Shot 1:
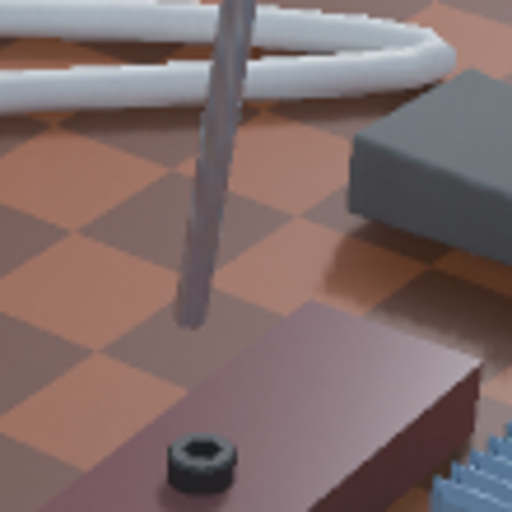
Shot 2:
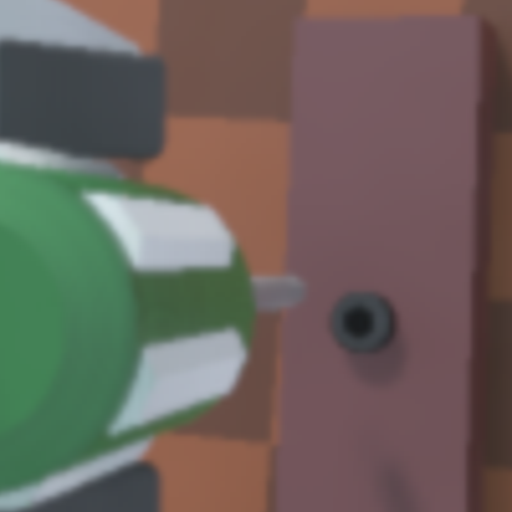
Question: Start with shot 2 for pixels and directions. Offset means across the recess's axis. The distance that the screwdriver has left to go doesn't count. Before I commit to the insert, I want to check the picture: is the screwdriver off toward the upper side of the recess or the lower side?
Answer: It's off toward the upper side in the picture.
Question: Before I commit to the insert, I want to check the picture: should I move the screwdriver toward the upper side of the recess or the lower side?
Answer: Move it toward the lower side in the picture.
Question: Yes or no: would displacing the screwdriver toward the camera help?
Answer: Yes
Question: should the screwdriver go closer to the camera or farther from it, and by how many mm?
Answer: closer to the camera, 4 mm
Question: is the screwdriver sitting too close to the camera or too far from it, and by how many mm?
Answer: too far from the camera, 4 mm
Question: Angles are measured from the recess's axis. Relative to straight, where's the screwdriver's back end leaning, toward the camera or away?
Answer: It's leaning toward the camera.
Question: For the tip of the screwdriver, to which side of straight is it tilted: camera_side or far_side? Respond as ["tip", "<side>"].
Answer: ["tip", "far_side"]
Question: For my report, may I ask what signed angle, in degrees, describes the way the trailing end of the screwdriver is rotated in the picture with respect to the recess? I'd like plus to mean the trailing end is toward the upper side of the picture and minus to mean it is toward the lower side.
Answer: -2°
